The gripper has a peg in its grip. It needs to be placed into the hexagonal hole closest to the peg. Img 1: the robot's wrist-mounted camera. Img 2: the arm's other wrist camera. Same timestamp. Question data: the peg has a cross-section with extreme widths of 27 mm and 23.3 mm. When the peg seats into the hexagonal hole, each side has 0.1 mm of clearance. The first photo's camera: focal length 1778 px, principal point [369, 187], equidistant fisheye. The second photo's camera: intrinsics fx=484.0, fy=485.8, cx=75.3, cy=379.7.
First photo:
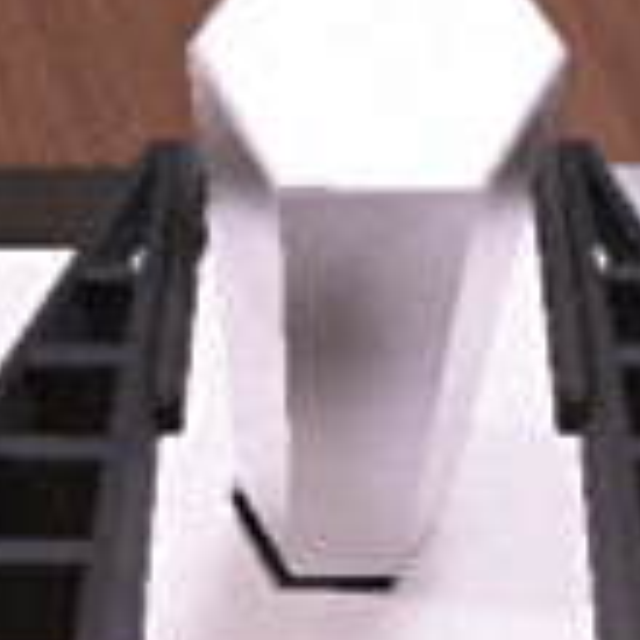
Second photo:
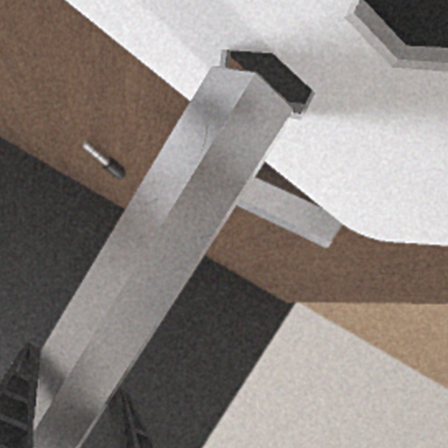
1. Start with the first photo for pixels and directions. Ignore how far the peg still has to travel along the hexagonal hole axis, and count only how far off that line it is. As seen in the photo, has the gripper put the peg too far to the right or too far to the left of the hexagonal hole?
It has put it too far to the right.

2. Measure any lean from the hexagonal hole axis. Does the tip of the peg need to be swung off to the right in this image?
Yes.
